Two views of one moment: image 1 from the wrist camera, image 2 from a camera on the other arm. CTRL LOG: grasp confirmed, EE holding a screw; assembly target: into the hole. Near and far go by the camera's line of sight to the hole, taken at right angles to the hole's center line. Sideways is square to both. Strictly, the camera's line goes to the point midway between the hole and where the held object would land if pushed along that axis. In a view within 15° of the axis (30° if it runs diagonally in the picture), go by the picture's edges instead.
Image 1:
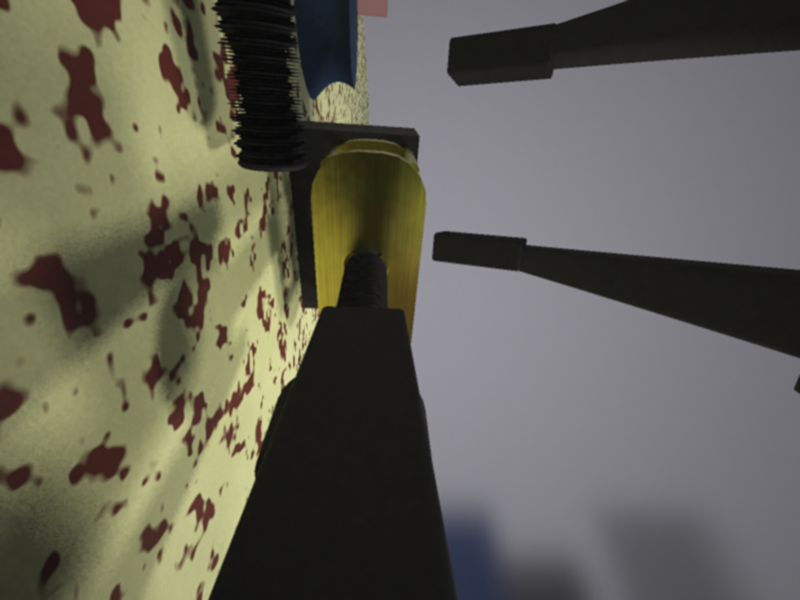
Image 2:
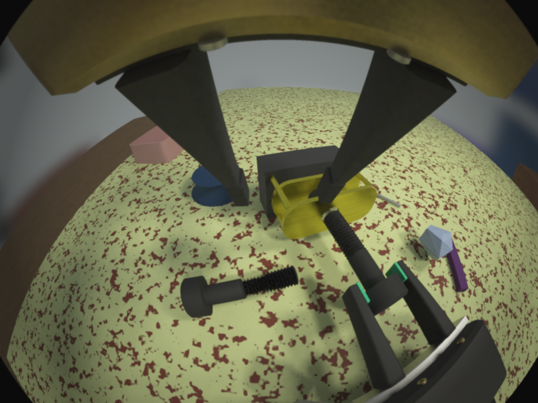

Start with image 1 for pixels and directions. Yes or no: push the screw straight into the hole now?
Yes. It's lined up and straight, so guide it straight in.
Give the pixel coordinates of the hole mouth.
(365, 268)
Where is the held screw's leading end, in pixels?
(365, 270)
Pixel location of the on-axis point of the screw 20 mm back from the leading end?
(362, 298)
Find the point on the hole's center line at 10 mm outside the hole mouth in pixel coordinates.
(364, 281)
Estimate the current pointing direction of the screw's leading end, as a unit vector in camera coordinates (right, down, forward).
[-0.04, -0.52, 0.85]
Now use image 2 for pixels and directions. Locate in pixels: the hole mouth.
(330, 215)
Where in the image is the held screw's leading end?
(331, 217)
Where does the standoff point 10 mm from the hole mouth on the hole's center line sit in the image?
(336, 224)
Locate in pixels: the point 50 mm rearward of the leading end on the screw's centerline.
(365, 267)
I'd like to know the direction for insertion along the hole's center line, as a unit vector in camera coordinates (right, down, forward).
[-0.28, -0.63, 0.73]
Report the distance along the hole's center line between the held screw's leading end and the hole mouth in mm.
2 mm
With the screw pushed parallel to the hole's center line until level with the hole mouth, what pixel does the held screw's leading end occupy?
(330, 215)
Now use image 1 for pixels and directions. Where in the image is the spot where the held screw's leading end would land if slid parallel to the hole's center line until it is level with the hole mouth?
(365, 268)
